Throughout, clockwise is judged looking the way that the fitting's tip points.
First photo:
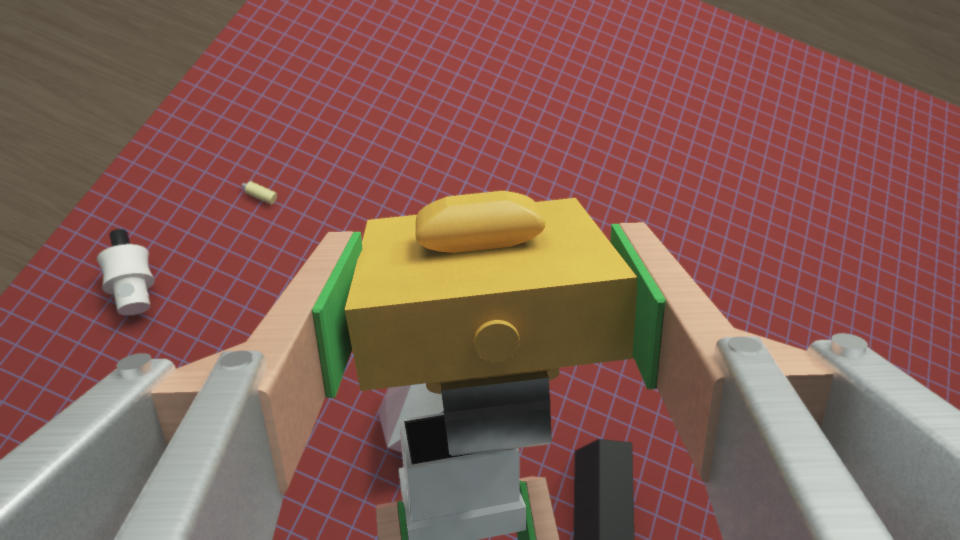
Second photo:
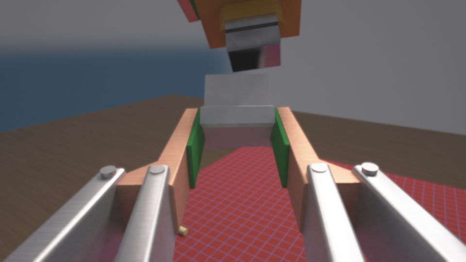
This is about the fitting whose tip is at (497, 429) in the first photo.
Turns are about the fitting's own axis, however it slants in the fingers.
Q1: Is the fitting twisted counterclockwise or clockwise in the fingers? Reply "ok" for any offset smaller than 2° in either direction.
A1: counterclockwise
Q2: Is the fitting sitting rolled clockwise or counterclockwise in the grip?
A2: counterclockwise
